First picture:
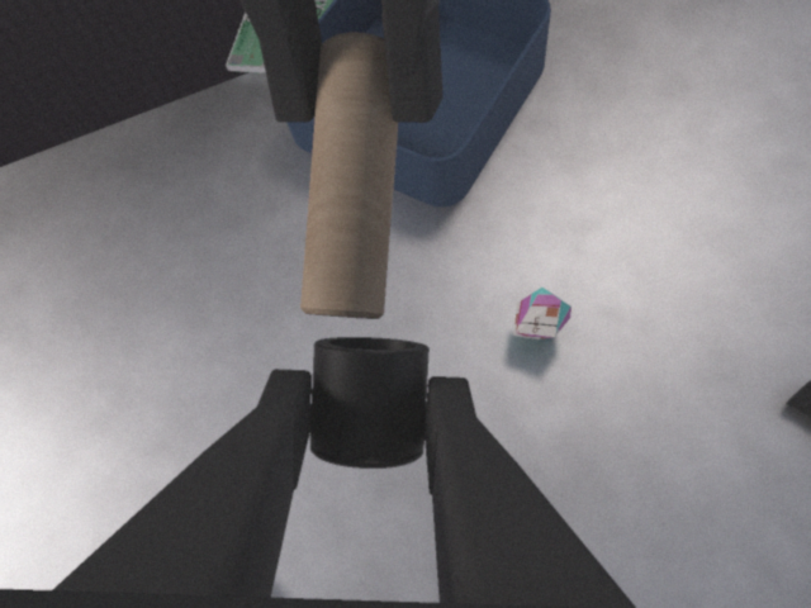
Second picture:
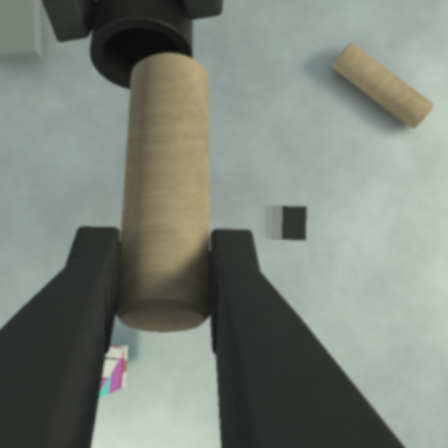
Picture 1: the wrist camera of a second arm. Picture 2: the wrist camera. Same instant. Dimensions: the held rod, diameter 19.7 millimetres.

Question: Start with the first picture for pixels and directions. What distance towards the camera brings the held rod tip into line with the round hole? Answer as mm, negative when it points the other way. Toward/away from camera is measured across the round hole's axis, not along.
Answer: 2
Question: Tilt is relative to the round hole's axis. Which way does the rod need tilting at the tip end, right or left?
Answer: Right
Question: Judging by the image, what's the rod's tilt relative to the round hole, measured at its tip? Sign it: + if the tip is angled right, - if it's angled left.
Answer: -2°
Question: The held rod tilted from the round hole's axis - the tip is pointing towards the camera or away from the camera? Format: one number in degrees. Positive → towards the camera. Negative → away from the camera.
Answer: 6
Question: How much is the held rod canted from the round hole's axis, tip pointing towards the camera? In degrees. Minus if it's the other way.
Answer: 6
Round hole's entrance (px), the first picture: [372, 343]
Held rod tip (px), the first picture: [342, 316]
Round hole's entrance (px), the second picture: [141, 57]
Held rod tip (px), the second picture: [169, 74]
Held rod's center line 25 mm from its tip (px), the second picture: [167, 158]
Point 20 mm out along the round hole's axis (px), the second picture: [136, 115]
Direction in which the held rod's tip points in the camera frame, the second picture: [-0.01, -0.86, 0.52]
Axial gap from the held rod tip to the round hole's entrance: 6 mm
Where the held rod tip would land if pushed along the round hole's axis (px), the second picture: [170, 58]
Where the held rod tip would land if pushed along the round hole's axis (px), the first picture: [341, 341]
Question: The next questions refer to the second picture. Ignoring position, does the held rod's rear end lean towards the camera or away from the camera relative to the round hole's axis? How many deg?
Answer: 6° away
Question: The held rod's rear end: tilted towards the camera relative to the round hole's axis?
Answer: No
